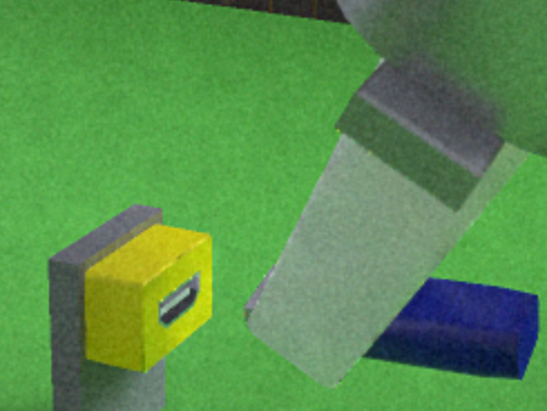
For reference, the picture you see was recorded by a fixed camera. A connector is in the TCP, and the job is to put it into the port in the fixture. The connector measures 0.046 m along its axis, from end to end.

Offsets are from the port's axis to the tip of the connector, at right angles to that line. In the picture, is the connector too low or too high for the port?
It's too high in the picture.
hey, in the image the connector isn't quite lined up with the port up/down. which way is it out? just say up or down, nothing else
up
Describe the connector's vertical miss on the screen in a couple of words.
Too far up
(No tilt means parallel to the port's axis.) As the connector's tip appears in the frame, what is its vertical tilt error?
Tip tilted down
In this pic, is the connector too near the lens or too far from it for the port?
Too near
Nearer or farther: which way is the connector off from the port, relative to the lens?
Nearer
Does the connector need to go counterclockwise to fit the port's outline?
No
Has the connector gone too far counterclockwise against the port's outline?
Yes
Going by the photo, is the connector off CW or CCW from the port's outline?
It's off 10° CCW.
